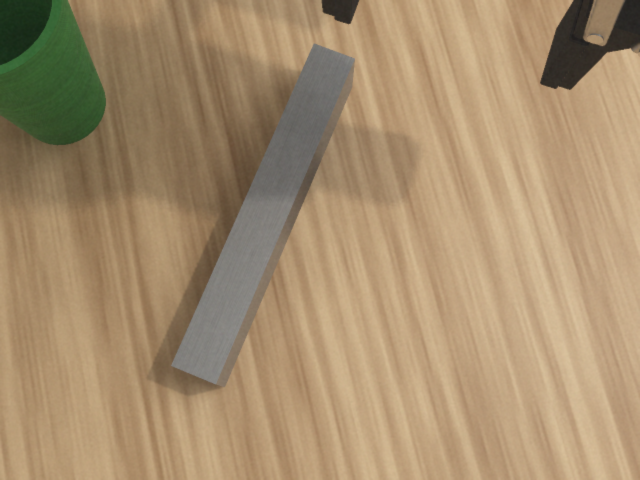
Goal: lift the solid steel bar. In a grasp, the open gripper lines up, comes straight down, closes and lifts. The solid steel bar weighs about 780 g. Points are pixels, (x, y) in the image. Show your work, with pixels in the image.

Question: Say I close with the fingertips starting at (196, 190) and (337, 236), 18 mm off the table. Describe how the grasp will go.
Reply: Way in: clear.
The fingers overlap it by 14 mm from their tips.
Width at the pads: 21 mm
Once gripped, the pads press on it head-on.
Weight: about 780 g
Center of mass: (269, 214), 1 mm horizontally from the middle of where it's gripped
The pads can hold that.
Answer: It's held firmly, and lifts cleanly.
